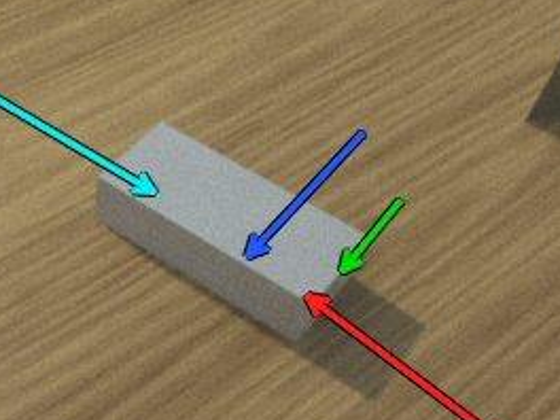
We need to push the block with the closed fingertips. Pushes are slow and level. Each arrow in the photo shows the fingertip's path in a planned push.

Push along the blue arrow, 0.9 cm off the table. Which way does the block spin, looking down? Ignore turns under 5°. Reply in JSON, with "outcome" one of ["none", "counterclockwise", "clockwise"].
{"outcome": "clockwise"}
